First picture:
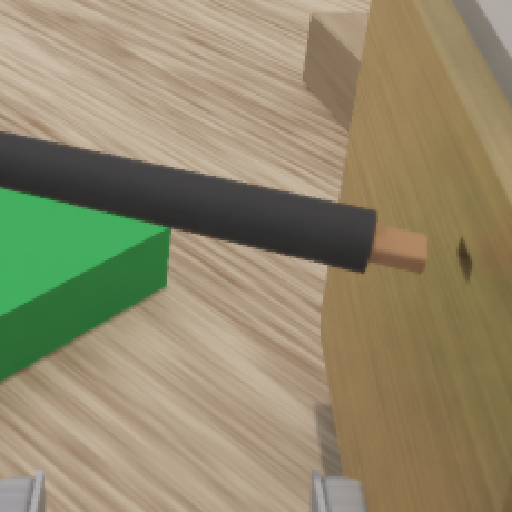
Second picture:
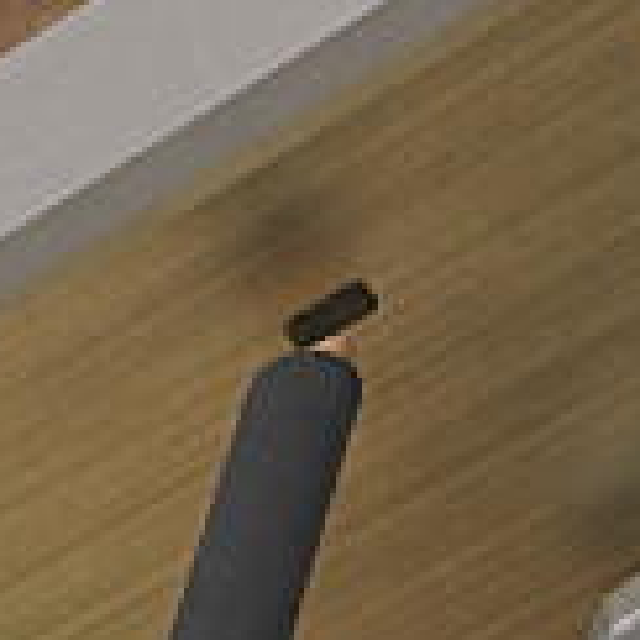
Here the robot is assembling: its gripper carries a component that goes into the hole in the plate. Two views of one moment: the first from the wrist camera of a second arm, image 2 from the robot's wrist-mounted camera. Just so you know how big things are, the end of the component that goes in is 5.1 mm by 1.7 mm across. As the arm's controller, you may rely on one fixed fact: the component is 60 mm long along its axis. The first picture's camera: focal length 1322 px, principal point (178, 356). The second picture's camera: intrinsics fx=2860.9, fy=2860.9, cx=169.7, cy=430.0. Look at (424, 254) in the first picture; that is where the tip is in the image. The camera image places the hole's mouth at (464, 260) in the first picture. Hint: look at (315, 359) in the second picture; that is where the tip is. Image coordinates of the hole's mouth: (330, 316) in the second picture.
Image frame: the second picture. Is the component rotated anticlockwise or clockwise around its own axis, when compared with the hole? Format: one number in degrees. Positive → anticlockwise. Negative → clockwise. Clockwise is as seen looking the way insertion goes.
-3

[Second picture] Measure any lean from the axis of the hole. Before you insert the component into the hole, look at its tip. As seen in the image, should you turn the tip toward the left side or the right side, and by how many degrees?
The left side, 10 degrees

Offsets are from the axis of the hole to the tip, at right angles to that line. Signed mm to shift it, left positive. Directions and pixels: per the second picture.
-1 mm

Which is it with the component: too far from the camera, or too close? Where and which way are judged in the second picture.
Too far from the camera, 1 mm.

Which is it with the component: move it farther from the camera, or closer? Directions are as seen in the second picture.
Move it closer to the camera, 1 mm.
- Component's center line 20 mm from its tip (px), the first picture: (211, 206)
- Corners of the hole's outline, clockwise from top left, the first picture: (461, 233), (472, 264), (467, 288), (456, 257)
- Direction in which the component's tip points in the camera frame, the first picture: [0.97, 0.22, -0.03]
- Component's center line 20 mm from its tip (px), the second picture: (266, 518)
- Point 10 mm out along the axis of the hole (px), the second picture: (339, 388)
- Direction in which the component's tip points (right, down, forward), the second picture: [0.17, -0.44, 0.88]
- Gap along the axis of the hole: 3 mm
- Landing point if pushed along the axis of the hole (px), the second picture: (312, 336)
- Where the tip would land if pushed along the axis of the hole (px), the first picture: (460, 256)

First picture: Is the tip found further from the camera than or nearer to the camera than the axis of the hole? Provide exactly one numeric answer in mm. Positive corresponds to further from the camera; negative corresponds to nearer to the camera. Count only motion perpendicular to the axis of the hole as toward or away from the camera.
+2

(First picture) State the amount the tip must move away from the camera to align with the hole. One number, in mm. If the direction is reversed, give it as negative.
-2
